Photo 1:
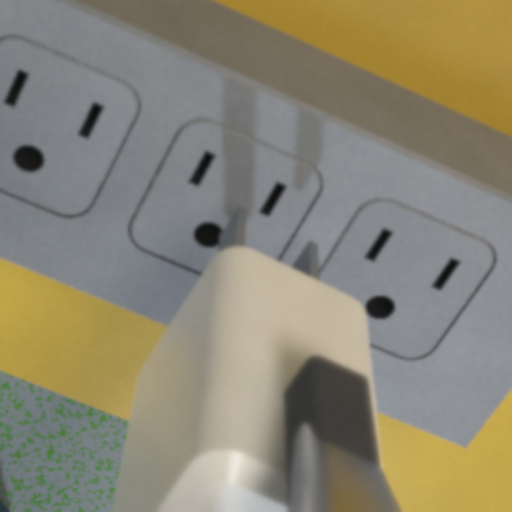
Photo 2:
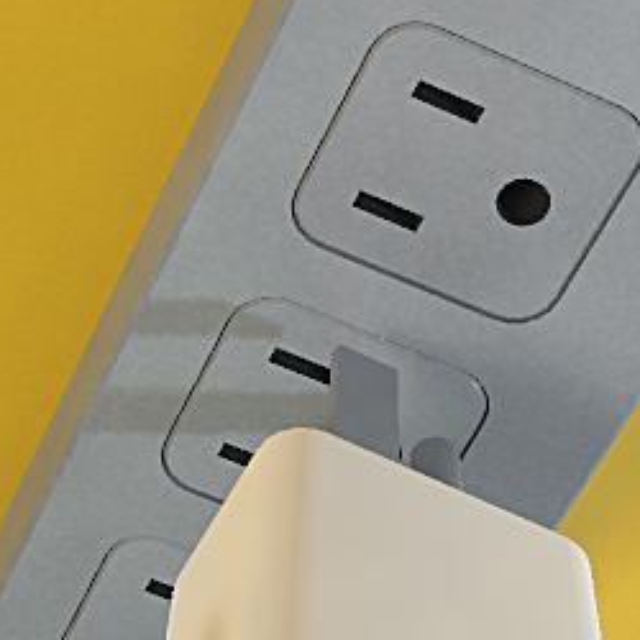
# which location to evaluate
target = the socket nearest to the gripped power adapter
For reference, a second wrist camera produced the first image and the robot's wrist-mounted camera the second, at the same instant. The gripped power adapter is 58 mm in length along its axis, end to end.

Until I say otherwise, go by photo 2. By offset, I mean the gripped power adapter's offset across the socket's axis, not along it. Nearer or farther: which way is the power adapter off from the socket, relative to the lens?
Nearer
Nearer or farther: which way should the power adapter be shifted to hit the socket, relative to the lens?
Farther
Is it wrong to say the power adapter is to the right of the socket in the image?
No
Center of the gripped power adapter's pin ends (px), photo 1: x=253, y=261
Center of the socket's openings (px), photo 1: x=224, y=208
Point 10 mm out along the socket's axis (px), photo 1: x=221, y=244
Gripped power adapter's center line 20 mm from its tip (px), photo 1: x=249, y=347
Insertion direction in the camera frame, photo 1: [0.05, -0.40, 0.92]
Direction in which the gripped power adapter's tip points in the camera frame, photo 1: [0.06, -0.40, 0.92]
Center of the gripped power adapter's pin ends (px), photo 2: x=381, y=429
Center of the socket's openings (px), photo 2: x=323, y=432
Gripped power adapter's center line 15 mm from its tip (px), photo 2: x=380, y=537
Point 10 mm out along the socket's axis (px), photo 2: x=319, y=498
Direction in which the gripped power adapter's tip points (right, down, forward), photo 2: [0.02, -0.42, 0.91]
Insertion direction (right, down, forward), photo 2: [0.02, -0.40, 0.91]
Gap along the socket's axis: 6.0 mm
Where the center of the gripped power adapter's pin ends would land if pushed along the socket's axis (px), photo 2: x=381, y=392
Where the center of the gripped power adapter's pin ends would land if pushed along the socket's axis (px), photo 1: x=254, y=238
